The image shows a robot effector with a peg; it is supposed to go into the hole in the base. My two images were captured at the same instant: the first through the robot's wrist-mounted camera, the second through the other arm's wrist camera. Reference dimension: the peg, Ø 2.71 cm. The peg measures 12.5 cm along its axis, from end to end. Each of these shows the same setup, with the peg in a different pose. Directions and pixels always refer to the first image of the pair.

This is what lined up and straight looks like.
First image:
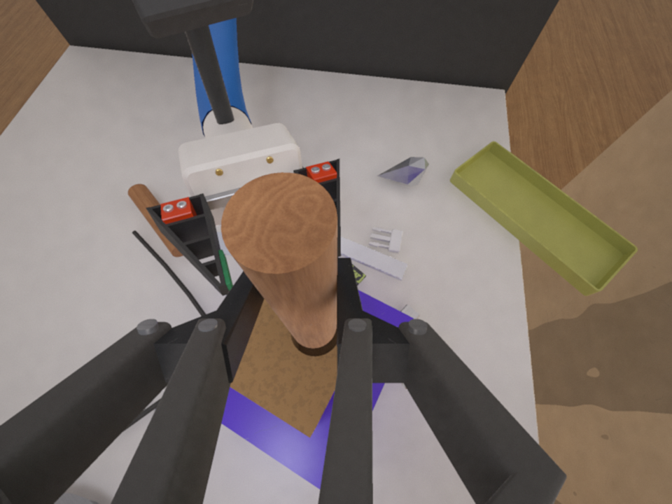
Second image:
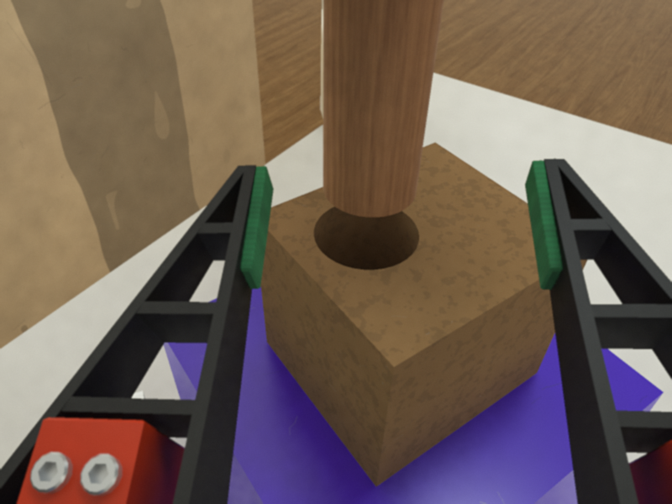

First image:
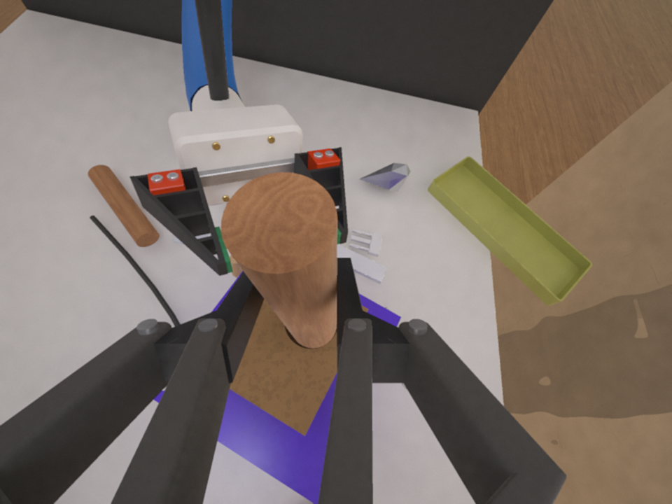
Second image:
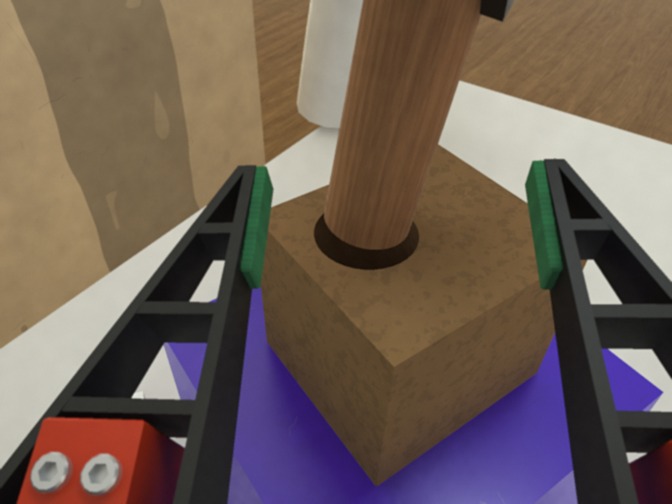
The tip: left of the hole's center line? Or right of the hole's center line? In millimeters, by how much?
Right, 1.3 mm
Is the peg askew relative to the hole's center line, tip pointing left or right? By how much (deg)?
Right, 7.8°
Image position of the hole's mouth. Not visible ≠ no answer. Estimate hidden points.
(311, 321)

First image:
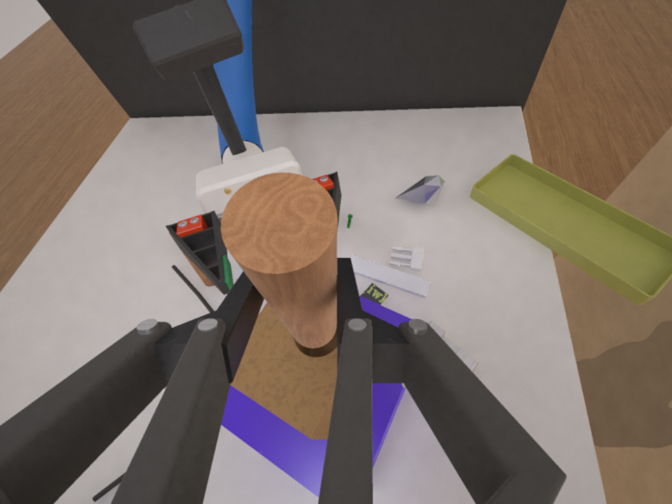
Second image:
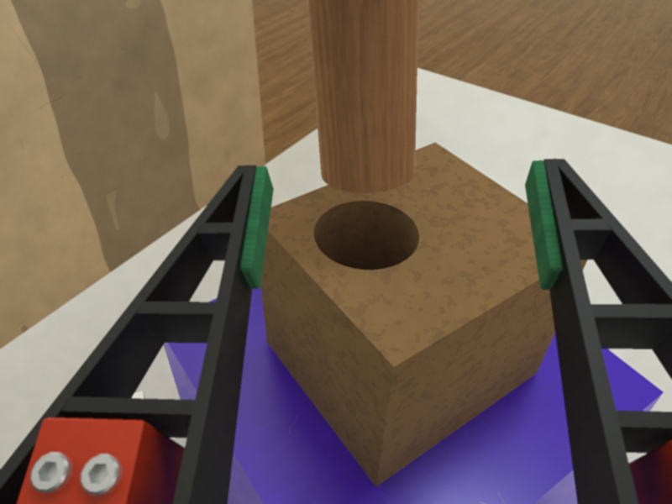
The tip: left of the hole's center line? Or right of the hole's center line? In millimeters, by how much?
Right, 1.8 mm
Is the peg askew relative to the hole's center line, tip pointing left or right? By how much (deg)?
Left, 8.2°
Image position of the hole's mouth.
(317, 331)

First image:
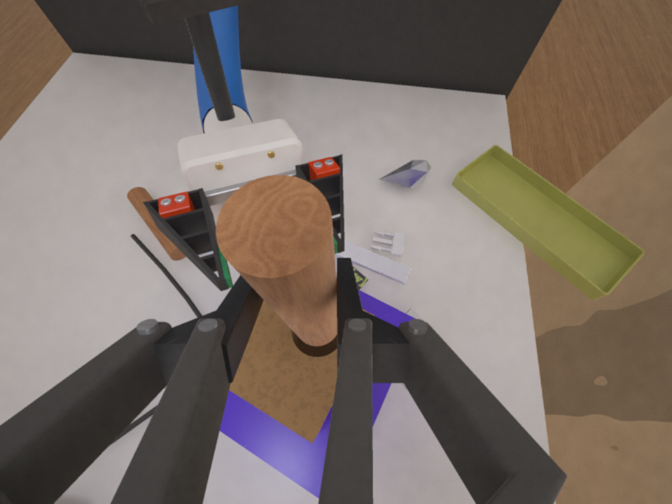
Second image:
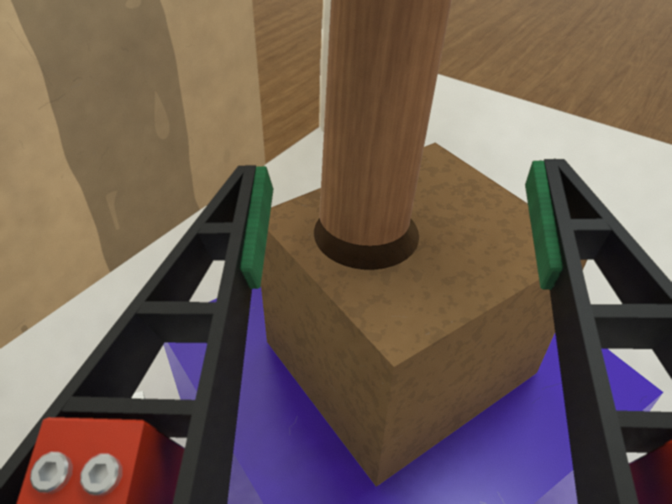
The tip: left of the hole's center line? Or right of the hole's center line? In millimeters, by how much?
Right, 0.1 mm
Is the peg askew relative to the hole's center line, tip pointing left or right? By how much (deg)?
Right, 1.5°
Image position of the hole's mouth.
(317, 329)

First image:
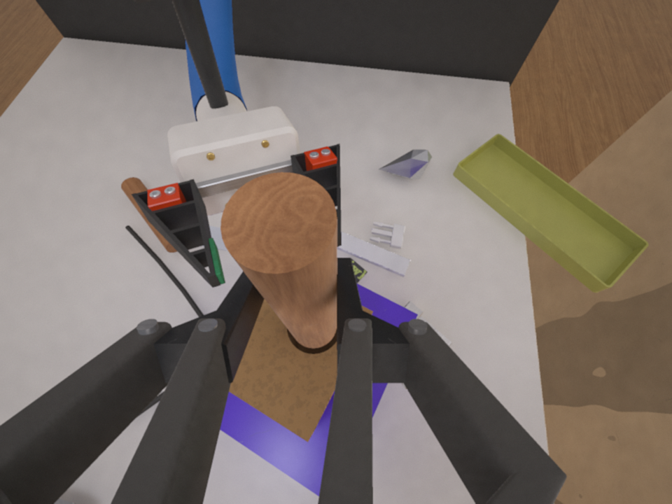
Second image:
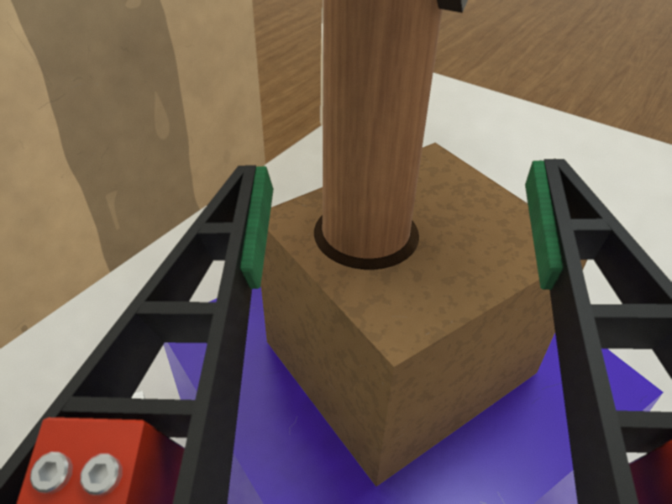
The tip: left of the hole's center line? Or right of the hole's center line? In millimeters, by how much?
Right, 0.1 mm
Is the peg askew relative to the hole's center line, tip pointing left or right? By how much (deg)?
Right, 0.1°
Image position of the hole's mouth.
(314, 325)

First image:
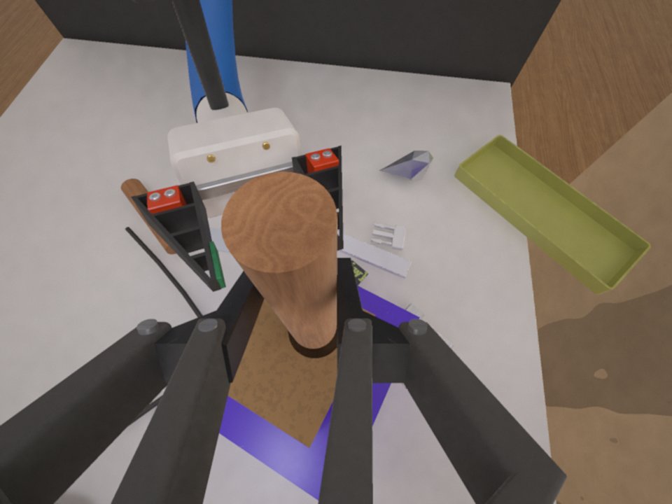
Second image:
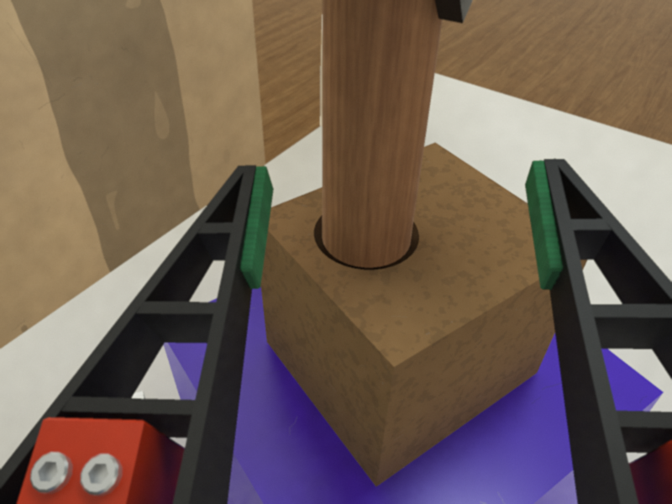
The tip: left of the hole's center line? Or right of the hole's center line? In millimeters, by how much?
Left, 1.1 mm
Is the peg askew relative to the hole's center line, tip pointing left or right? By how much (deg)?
0.0°
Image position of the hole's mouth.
(315, 329)
